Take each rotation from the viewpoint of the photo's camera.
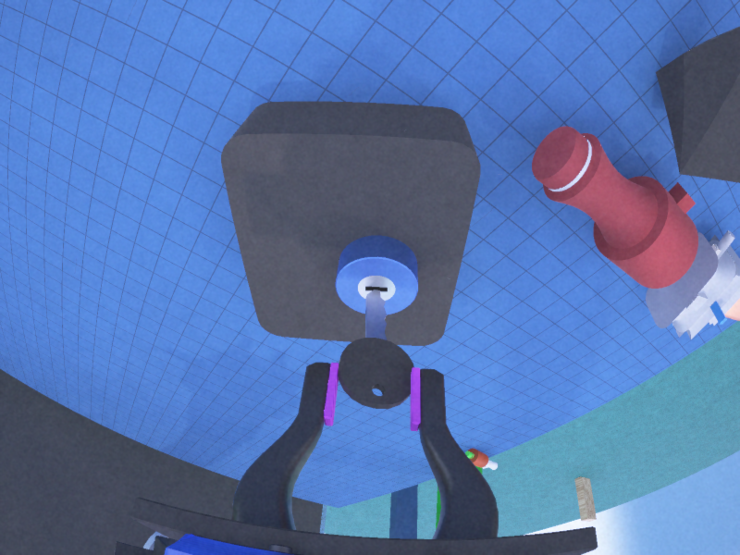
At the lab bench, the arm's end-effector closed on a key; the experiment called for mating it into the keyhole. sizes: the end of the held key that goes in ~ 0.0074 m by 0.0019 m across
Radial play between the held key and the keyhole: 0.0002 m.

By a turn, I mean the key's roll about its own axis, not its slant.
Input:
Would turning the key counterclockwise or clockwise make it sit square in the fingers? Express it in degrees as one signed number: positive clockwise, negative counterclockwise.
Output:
-14
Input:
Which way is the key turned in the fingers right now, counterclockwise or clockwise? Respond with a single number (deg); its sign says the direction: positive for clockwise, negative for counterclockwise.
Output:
14
